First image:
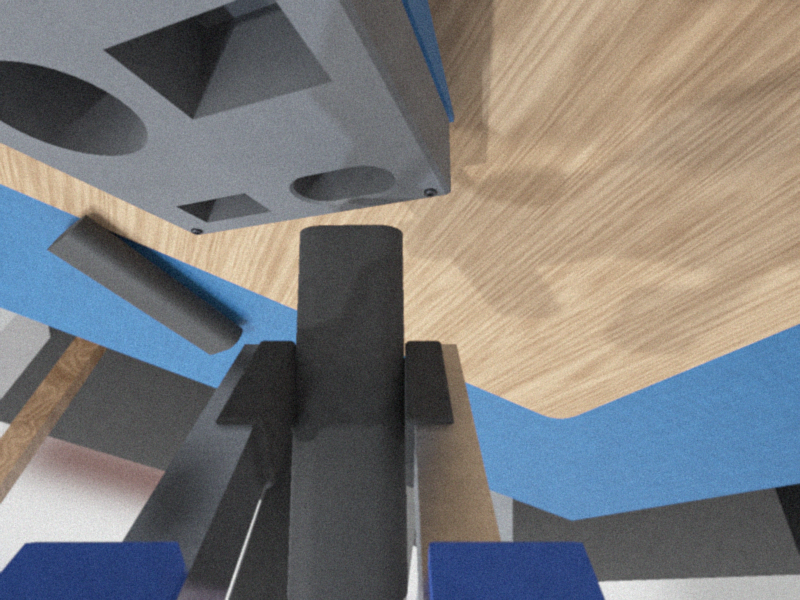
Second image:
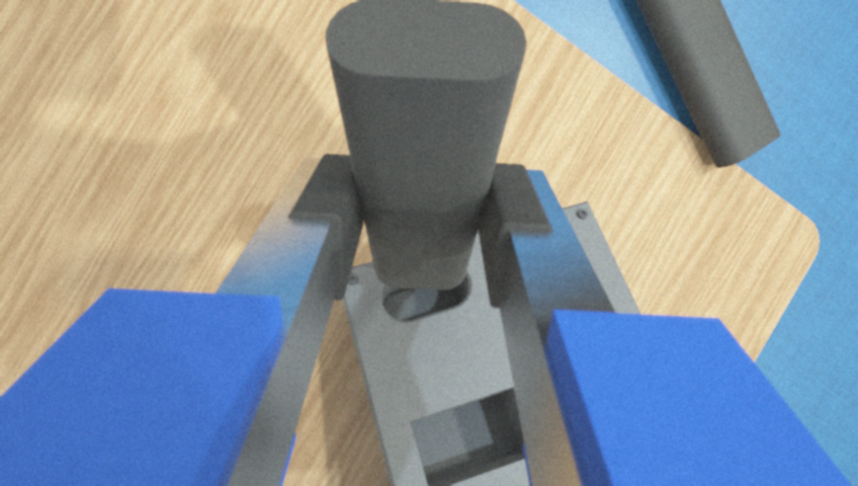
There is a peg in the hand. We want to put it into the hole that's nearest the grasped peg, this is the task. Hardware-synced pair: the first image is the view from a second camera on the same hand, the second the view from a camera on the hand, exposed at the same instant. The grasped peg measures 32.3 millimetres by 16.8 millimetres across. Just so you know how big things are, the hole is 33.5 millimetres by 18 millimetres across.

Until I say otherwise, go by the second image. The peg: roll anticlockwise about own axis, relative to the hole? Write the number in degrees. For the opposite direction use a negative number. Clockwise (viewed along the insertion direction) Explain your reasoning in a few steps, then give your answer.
Across its leading end, its midline runs from [374, 263] to [466, 268]
Matched to the hole, that would run from [376, 278] to [463, 253]
So it's rolled about 20° clockwise
Answer: -20
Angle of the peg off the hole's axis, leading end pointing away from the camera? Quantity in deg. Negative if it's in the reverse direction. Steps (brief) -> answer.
Leading end at [420, 266]
50 mm back along its center line: [422, 195]
If it were straight, that would be at [424, 202]
The difference has a component of 7.3 px further from the camera
At about 3.53 px/mm, that's 7.3 / 3.53 = 2.1 mm
Its back end leans asin(2.1 / 50) = 2° that way, so its leading end points nearer to the camera
Answer: -2
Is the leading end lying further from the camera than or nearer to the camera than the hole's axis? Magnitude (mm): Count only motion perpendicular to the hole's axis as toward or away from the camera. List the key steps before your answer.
The second image: leading end at [420, 266], hole at [425, 290]
The first image: leading end at [351, 234], hole at [343, 187]
Let g be the gap along the axis, d the offset away from the second image's camera, and s the offset to the right in the second image
s ≈ -2.5 mm
In the second image it looks 8.1 mm out along the axis: 0.28 g + 0.96 d + 0.02 s = 8.1
In the first image it looks 14.2 mm out along the axis: 0.88 g + 0.46 d + 0.05 s = 14.2
Solving: g = 14.0 mm, d = 4.4 mm
Answer: further, 4.4 mm
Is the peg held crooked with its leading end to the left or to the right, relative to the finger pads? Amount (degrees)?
right, 1°
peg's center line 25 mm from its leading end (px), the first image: [350, 312]
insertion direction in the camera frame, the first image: [0.00, -0.97, 0.24]
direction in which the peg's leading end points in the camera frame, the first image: [-0.01, -0.98, 0.20]
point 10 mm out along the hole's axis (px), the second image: [426, 282]
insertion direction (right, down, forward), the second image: [-0.04, 0.36, 0.93]
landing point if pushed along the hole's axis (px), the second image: [419, 277]
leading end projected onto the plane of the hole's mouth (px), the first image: [352, 194]
